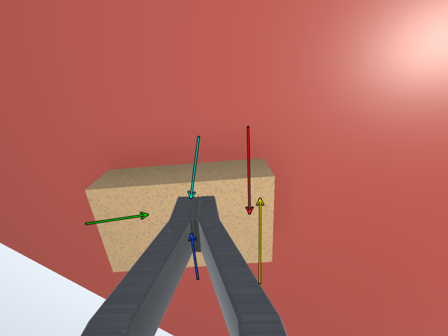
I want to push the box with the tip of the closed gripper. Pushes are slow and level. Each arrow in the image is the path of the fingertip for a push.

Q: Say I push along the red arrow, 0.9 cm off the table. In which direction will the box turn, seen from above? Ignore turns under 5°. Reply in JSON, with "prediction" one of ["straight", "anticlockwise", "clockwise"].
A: {"prediction": "clockwise"}

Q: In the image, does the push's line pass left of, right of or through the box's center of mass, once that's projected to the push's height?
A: Right of it

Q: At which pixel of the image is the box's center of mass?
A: (188, 214)

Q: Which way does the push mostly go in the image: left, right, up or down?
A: down
